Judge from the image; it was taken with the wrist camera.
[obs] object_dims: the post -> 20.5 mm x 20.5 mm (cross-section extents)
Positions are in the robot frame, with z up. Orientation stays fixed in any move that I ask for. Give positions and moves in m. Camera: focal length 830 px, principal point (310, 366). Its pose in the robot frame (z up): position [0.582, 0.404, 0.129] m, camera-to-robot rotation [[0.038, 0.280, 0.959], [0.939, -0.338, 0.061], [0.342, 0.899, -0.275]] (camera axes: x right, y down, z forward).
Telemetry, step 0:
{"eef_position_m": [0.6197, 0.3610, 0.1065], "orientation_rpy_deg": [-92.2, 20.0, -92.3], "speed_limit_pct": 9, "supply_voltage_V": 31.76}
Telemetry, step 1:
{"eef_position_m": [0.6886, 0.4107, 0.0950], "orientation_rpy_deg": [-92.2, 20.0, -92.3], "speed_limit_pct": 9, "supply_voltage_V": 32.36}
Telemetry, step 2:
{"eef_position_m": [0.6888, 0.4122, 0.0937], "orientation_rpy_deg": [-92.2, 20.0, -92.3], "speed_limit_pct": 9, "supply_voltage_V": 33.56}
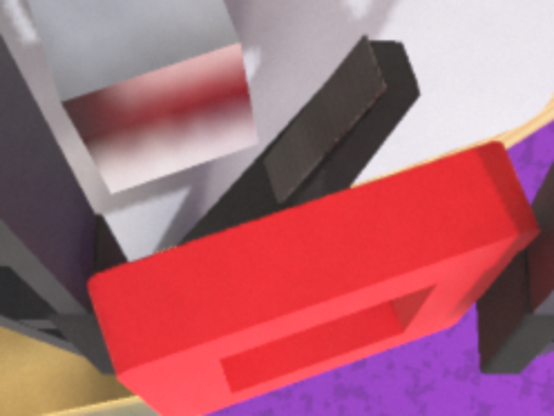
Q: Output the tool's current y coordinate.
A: 0.4122

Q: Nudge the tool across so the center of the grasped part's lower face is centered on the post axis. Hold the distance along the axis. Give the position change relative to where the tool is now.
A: [-0.0096, -0.0087, 0.0000]
